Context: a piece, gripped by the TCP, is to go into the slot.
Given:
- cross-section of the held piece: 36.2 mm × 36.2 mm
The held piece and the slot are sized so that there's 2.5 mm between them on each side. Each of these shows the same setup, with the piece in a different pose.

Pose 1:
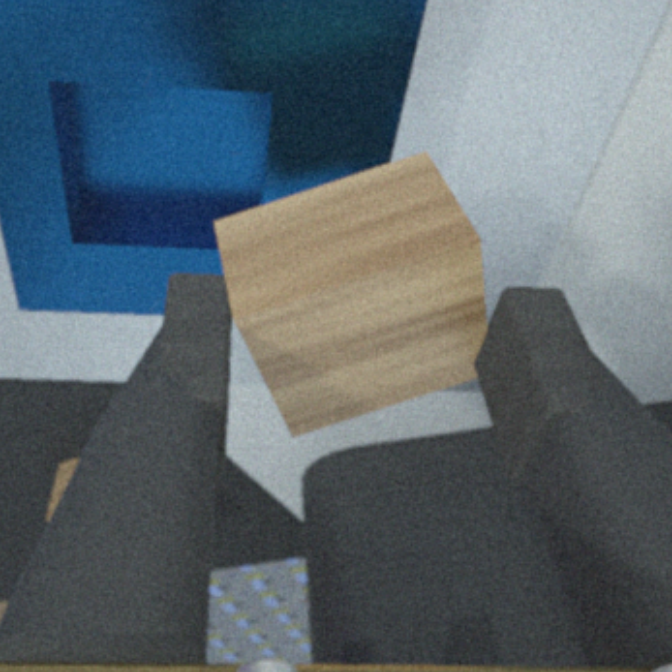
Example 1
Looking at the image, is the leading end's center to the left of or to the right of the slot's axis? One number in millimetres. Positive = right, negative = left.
33.9
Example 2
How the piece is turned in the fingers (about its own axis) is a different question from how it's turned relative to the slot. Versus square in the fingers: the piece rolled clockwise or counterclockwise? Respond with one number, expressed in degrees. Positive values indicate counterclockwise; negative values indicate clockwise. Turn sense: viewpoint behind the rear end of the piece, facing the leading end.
19.1
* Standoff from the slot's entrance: 21.8 mm

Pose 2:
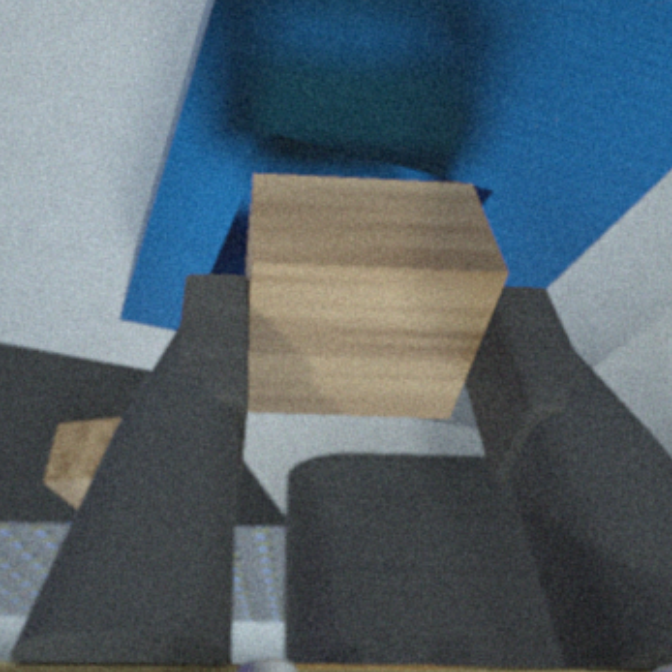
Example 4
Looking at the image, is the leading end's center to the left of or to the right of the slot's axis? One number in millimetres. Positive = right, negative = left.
1.1
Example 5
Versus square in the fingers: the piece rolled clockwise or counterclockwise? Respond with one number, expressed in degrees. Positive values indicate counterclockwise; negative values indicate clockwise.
0.0
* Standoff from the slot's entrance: 6.8 mm
